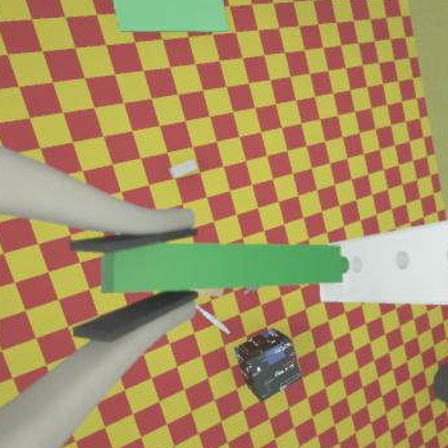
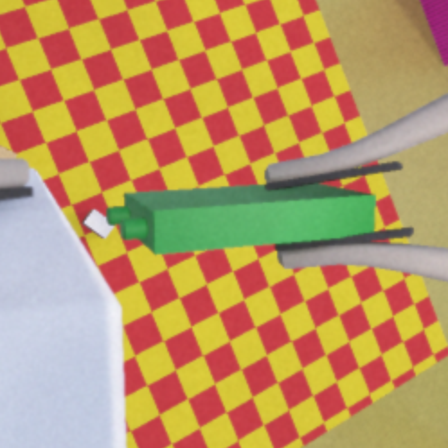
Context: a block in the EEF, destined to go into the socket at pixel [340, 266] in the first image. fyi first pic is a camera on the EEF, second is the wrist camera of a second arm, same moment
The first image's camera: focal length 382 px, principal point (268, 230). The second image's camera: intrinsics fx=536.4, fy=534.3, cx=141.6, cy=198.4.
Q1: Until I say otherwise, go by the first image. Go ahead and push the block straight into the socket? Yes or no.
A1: No. Shift the block 16.9 mm away from the viewer. Then slide it straight in.

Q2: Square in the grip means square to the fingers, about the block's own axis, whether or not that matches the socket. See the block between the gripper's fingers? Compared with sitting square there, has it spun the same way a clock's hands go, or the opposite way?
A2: It has spun the opposite way to a clock's hands, by 14°.

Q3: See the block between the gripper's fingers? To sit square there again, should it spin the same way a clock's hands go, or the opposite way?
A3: It should spin the same way as a clock's hands, by 14°.
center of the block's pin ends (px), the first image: (326, 266)
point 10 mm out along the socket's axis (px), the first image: (321, 266)
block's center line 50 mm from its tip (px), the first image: (193, 269)
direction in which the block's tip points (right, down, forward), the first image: [0.89, 0.03, 0.46]
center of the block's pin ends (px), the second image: (113, 222)
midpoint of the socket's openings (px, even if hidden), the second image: (42, 220)
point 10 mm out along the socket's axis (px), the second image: (74, 217)
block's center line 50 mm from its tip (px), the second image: (269, 210)
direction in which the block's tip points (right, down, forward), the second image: [-0.97, 0.06, -0.24]
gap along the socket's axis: 19.6 mm
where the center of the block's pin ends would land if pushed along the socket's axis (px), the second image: (46, 227)
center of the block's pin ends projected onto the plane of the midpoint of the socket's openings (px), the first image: (367, 266)
